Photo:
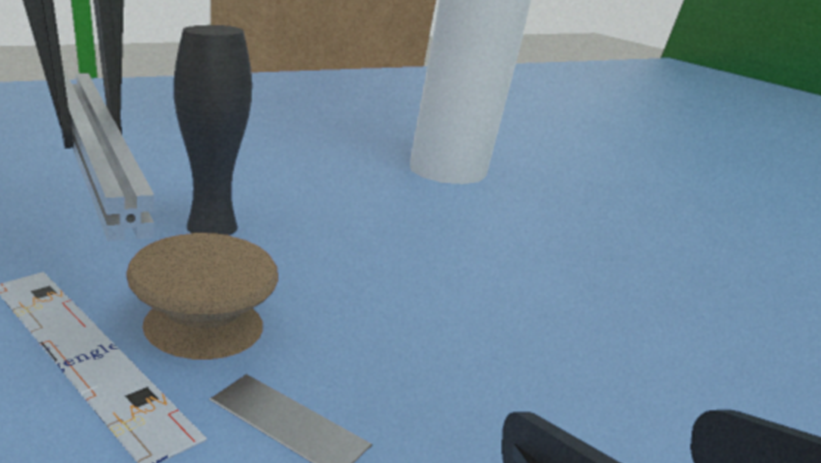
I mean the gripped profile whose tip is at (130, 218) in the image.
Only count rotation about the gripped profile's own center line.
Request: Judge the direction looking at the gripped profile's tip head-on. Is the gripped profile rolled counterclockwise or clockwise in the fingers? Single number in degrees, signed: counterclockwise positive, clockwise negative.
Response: -2.7

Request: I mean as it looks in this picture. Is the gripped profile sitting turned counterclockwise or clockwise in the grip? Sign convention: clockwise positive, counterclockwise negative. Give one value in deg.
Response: 2.7

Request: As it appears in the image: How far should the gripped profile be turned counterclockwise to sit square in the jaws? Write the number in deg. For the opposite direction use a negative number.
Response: 2.7
